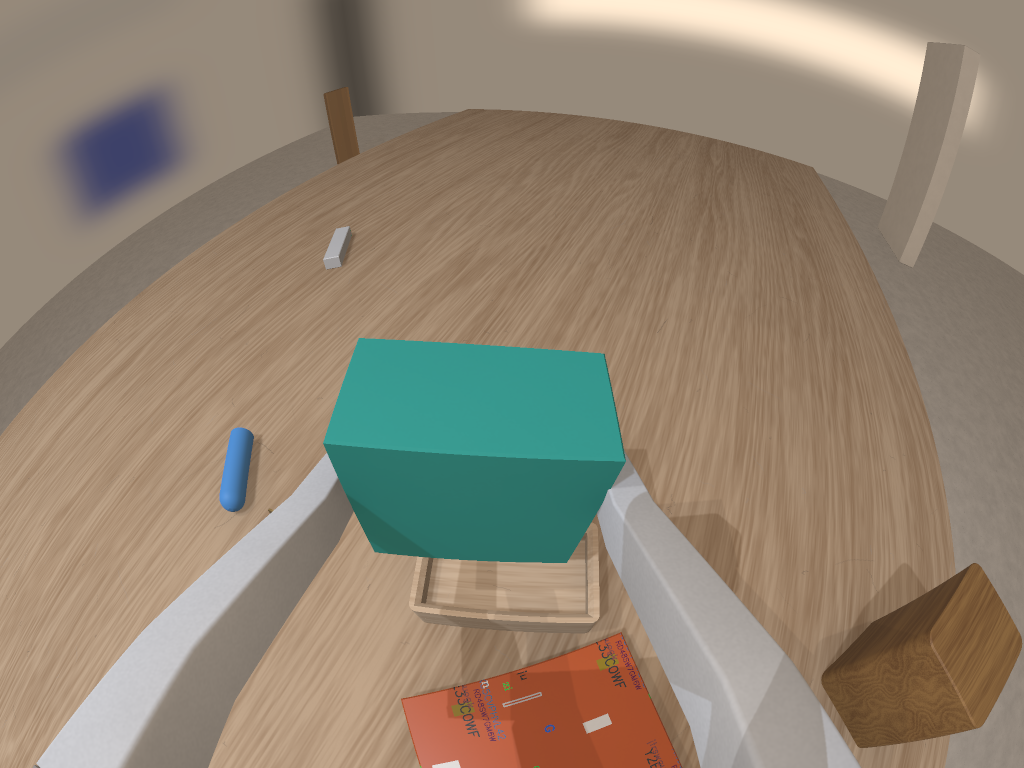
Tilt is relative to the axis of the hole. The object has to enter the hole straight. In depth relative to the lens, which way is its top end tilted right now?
Toward the lens

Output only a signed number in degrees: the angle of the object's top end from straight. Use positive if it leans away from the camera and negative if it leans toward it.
-2

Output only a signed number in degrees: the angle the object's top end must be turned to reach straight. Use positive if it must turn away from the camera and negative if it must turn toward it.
2

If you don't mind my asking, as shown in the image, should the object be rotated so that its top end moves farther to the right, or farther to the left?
Its top end should move 7° farther to the left.

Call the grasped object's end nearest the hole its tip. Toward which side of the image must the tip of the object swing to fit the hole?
Right

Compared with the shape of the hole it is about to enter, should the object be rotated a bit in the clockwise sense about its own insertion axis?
Yes

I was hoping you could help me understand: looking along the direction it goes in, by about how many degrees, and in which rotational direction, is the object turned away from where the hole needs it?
4° counterclockwise

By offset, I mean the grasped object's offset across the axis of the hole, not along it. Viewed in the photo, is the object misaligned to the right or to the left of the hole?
Left

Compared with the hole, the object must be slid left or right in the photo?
Right

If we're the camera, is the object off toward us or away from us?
away from us
